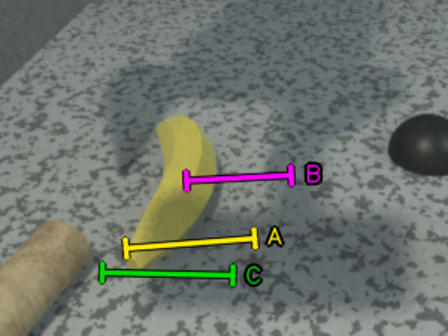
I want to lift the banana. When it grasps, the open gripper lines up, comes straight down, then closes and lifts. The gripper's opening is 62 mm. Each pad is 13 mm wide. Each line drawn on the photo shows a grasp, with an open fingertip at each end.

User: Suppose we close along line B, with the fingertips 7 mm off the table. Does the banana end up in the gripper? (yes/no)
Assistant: no
